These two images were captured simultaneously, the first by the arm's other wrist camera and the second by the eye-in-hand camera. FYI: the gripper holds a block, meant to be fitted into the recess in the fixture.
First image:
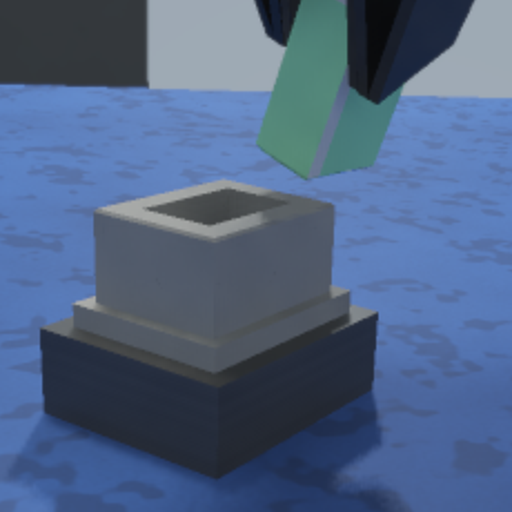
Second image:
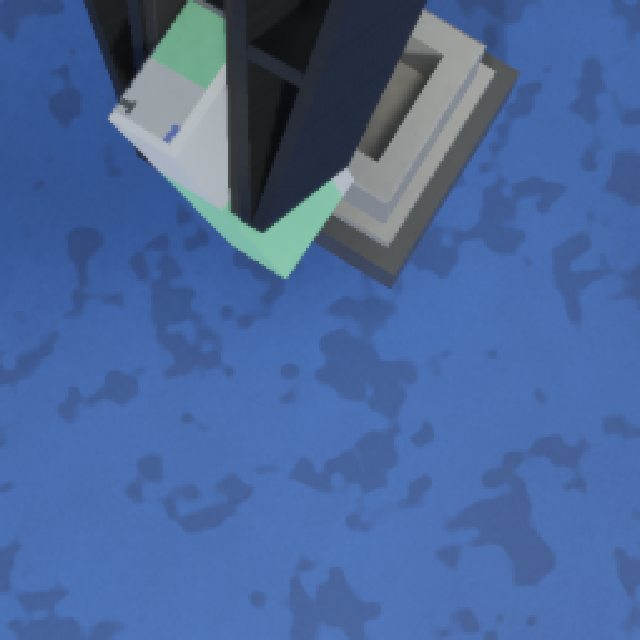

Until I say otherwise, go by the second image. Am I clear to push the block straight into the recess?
Not yet. Tilt the block's back end 16 degrees to the right and 11 degrees toward the viewer, pivoting on its lower end. Twist it 3 degrees anticlockwise, as seen from its back end. Shift the block 11 mm to the right and 17 mm away from the viewer. Then guide it straight in.
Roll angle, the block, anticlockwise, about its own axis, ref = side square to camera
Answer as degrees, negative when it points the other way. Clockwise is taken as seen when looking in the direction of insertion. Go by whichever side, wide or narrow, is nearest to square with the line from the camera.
18
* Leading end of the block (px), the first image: (314, 160)
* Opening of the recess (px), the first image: (219, 205)
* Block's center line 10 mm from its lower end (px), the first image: (337, 95)
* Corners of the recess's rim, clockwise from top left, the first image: (141, 209), (227, 187), (292, 202), (210, 226)
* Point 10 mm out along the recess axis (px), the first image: (220, 126)
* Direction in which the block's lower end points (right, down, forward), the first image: [-0.34, 0.80, 0.50]
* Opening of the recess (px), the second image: (376, 88)
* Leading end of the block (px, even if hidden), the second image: (293, 215)
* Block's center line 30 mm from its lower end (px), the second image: (208, 107)
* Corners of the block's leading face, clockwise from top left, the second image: (300, 157), (347, 185), (286, 272), (241, 244)
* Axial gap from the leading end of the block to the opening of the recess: 3 mm
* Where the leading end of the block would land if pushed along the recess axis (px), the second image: (294, 220)
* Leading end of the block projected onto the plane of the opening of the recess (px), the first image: (313, 181)
